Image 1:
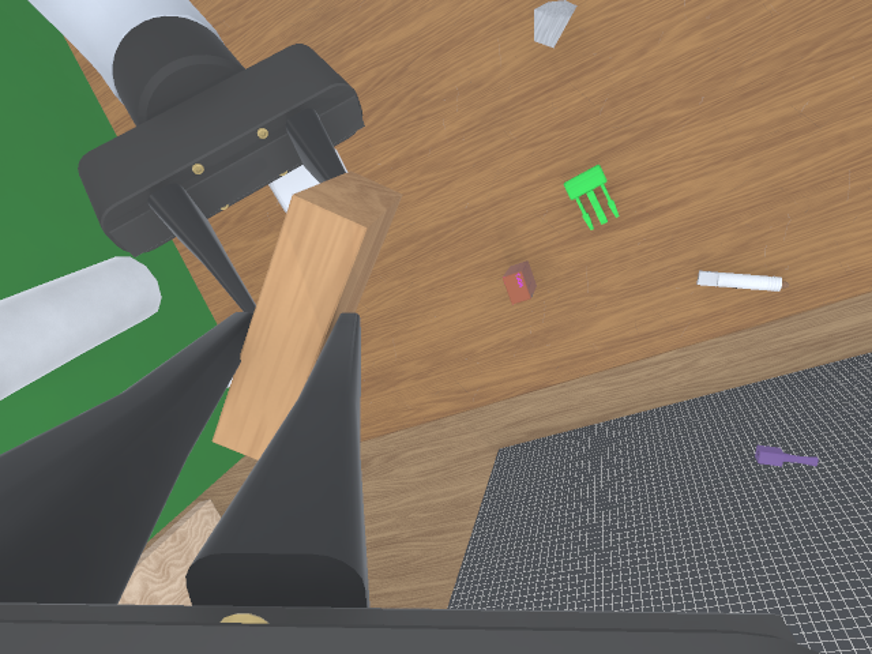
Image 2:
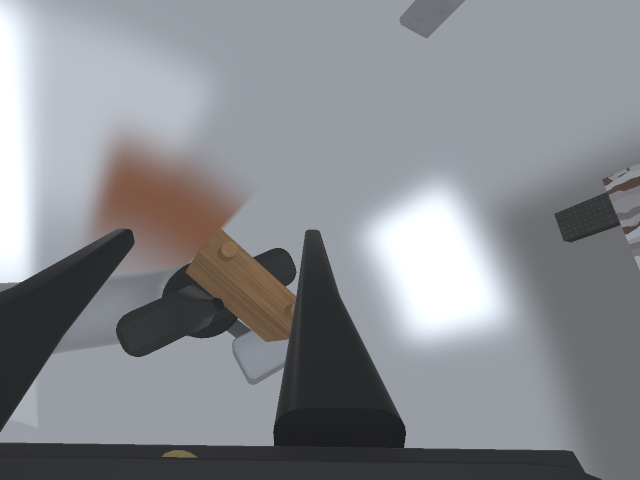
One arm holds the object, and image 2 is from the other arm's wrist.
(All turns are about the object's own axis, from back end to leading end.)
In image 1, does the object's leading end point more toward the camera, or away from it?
Away
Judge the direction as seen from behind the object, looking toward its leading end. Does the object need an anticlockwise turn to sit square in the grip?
Yes
